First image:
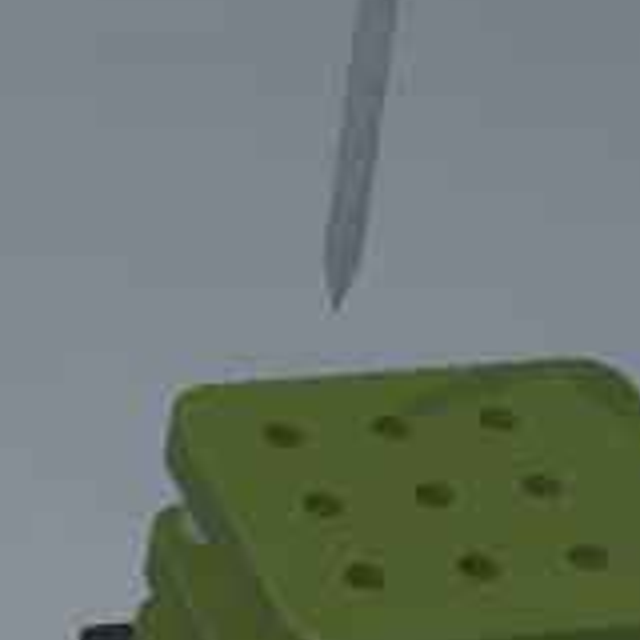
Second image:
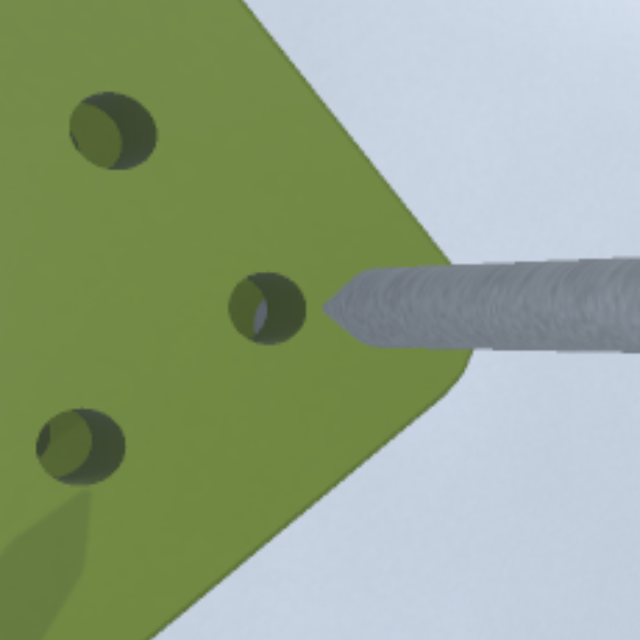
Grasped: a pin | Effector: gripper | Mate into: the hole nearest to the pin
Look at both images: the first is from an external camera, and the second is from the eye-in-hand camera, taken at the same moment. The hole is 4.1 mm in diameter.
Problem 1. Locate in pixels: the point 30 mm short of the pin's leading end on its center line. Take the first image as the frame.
(374, 30)
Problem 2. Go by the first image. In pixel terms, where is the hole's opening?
(283, 435)
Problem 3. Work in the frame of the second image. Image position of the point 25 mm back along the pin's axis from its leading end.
(605, 305)
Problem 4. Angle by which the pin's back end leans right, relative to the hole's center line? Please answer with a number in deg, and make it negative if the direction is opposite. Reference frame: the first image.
-3.1
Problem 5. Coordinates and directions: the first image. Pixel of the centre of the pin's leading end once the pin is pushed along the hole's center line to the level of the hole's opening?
(308, 443)
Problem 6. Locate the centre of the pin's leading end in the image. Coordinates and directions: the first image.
(335, 308)
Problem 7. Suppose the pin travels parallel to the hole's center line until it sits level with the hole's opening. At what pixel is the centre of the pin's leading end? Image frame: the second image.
(217, 309)
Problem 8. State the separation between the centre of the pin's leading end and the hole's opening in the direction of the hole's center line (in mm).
16.1 mm
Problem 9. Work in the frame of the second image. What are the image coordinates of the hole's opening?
(268, 308)
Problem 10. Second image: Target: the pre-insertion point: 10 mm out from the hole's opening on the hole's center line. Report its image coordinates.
(336, 307)
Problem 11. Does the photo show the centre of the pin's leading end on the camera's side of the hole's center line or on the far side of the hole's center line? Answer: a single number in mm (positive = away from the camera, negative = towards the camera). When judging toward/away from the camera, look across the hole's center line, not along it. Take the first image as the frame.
-0.5
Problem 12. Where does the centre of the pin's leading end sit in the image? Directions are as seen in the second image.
(328, 308)
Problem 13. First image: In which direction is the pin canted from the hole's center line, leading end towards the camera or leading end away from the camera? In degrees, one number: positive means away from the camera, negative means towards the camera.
-0.6
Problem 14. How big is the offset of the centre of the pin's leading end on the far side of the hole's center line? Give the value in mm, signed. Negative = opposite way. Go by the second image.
-2.6
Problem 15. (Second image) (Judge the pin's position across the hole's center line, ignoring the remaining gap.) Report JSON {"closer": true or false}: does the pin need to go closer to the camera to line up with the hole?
{"closer": false}
